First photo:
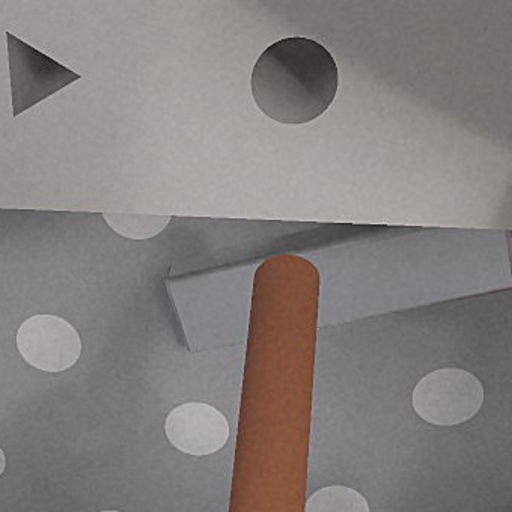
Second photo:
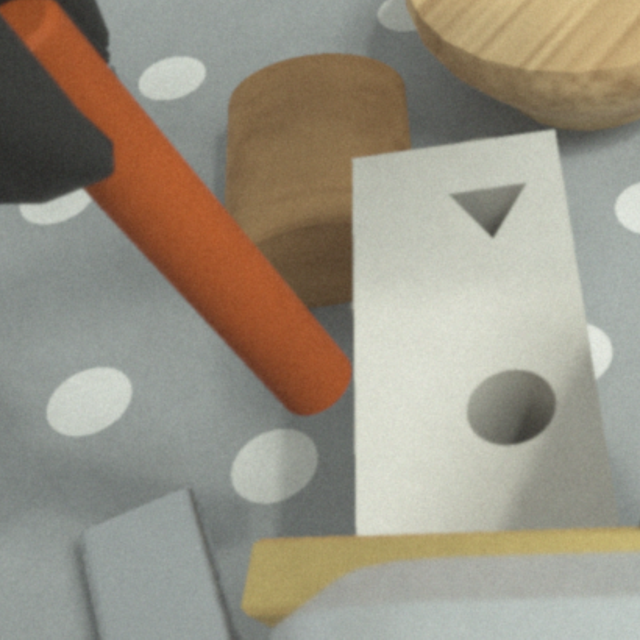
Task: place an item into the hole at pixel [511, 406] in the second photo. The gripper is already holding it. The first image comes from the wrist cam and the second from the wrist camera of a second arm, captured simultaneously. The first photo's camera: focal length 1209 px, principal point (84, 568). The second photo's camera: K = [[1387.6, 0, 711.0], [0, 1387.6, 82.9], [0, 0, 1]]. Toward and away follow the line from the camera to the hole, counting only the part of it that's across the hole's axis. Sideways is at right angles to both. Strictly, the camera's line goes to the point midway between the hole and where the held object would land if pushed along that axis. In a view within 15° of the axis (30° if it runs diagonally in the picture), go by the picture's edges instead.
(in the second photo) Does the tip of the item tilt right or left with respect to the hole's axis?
right

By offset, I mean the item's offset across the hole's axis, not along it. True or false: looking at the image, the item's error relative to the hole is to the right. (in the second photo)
False

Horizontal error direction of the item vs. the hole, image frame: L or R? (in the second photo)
L
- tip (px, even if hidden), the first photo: (287, 275)
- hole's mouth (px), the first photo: (294, 81)
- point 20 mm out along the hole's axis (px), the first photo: (283, 146)
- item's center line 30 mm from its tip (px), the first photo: (271, 454)
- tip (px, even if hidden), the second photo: (319, 385)
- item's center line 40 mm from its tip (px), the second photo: (126, 164)
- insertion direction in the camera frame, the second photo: [0.01, 0.74, 0.68]
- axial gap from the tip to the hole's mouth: 12.0 mm
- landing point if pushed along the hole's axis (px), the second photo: (339, 444)
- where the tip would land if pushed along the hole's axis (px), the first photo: (292, 233)

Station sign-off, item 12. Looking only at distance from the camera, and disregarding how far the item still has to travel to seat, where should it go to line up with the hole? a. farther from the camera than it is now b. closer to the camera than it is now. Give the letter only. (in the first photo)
b

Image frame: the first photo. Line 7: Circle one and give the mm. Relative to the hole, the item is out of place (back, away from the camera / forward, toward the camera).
Back, away from the camera, 20.5 mm

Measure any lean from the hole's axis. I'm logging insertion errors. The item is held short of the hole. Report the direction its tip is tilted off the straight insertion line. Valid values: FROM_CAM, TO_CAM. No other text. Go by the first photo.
TO_CAM

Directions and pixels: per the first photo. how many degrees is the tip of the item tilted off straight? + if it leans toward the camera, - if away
+14°
